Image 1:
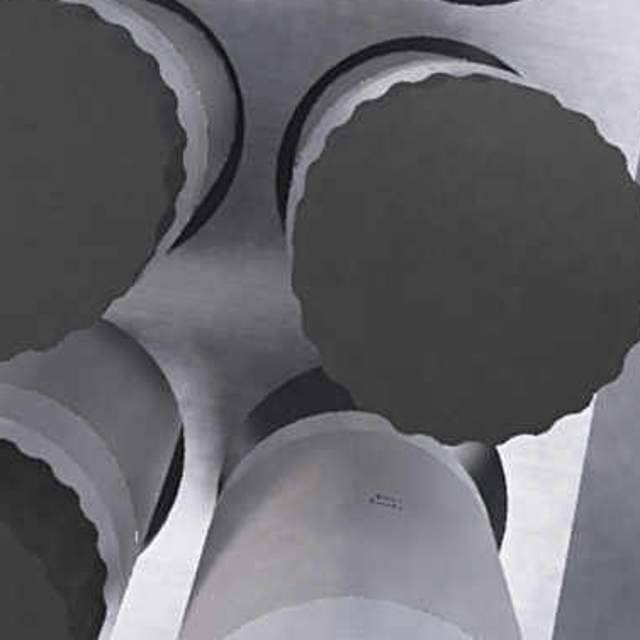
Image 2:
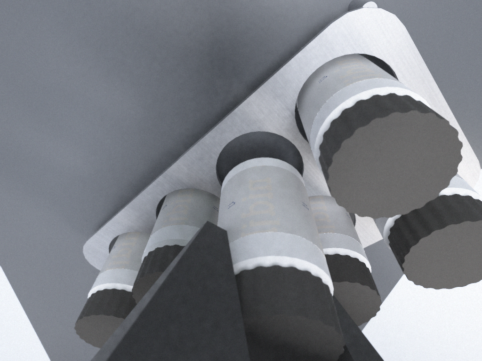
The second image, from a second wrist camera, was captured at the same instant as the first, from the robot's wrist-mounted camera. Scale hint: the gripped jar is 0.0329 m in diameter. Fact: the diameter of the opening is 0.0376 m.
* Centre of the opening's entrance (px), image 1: (362, 505)
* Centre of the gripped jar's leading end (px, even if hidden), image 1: (349, 545)
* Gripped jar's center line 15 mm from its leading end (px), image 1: (349, 622)
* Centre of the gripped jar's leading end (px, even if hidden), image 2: (262, 190)
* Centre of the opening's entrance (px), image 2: (259, 171)
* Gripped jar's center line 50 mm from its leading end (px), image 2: (272, 306)
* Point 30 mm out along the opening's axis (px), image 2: (260, 218)
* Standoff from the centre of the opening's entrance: 11 mm
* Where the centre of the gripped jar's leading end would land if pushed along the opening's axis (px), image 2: (261, 174)
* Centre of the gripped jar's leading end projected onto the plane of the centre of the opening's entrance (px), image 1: (346, 500)

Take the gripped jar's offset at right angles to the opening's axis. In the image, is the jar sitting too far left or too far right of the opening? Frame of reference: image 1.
Left

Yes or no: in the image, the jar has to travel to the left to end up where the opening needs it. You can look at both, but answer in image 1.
No

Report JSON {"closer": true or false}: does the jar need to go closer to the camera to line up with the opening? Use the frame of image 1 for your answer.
{"closer": false}

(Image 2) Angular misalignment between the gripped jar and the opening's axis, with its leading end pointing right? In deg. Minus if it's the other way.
-1.3

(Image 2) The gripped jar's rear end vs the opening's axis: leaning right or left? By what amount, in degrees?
Right, 1.3°
